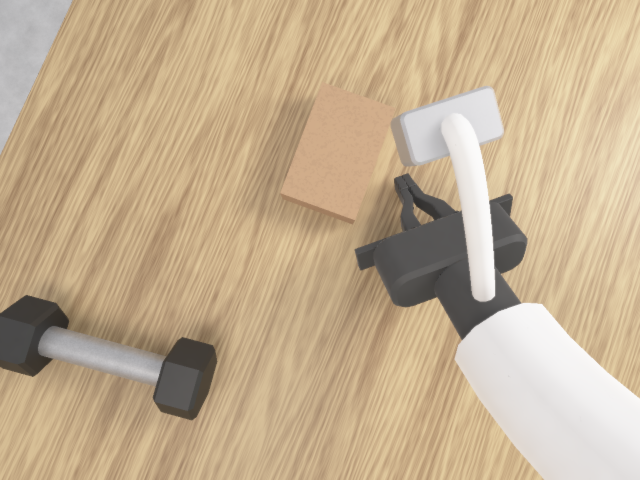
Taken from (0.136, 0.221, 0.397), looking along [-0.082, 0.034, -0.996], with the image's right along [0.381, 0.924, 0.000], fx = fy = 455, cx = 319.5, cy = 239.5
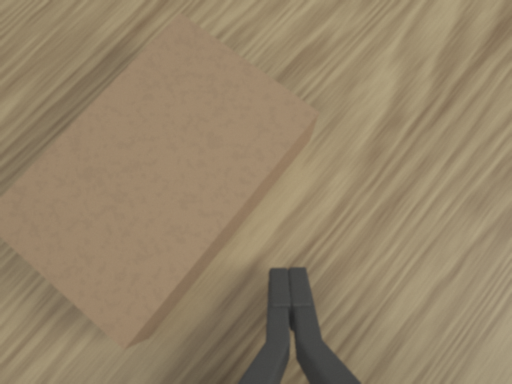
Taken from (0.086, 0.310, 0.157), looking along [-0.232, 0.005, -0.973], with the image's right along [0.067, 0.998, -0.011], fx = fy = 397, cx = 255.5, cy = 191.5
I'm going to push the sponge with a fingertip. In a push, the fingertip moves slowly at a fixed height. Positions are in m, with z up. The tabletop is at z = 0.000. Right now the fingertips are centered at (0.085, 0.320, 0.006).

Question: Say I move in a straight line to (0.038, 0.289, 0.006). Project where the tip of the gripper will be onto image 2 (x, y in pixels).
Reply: (201, 166)

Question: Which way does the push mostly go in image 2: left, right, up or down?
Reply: up

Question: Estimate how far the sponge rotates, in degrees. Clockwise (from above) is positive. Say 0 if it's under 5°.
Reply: -20
